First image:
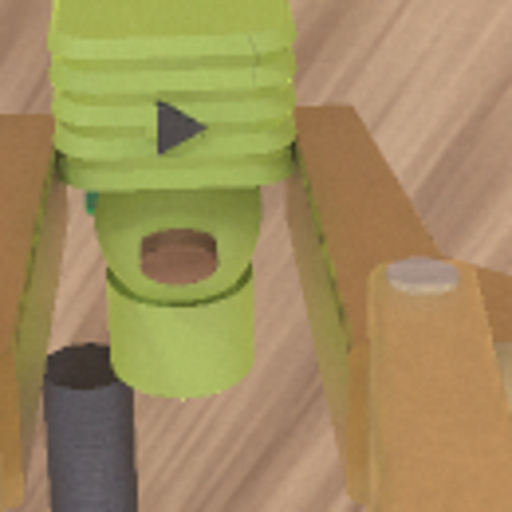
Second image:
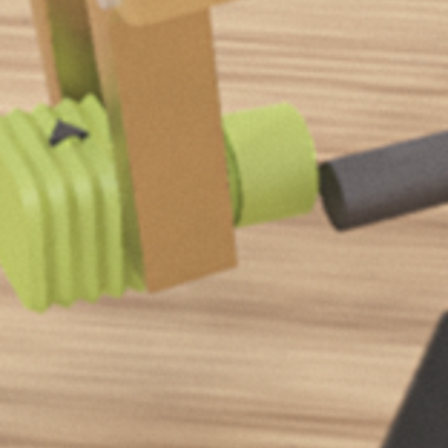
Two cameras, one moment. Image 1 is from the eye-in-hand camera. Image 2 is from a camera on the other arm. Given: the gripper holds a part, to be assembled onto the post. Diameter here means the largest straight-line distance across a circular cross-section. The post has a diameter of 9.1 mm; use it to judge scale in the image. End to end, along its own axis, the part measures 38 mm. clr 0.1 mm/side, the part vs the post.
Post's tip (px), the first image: (86, 365)
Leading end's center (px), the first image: (182, 359)
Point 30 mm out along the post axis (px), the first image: (70, 81)
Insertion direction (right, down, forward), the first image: [0.05, 0.94, 0.35]
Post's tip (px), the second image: (331, 196)
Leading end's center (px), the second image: (296, 158)
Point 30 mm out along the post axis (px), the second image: (97, 257)
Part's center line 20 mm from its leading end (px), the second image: (145, 187)
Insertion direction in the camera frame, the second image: [0.89, -0.26, 0.38]
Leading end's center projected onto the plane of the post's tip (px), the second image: (301, 157)
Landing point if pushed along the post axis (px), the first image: (182, 364)

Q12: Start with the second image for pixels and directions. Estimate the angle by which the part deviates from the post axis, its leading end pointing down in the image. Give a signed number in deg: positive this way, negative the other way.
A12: 3

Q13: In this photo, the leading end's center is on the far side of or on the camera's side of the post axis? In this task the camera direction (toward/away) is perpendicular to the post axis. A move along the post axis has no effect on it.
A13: Far side

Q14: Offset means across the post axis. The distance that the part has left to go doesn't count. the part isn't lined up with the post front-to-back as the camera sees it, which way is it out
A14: back, away from the camera

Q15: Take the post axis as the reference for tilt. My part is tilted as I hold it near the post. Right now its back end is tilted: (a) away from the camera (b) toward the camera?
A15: b

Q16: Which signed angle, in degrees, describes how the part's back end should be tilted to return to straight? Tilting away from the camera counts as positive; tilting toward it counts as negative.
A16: +2°

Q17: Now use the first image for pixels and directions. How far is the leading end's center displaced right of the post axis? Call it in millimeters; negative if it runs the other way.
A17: 9.6

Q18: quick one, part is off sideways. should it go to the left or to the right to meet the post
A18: to the left
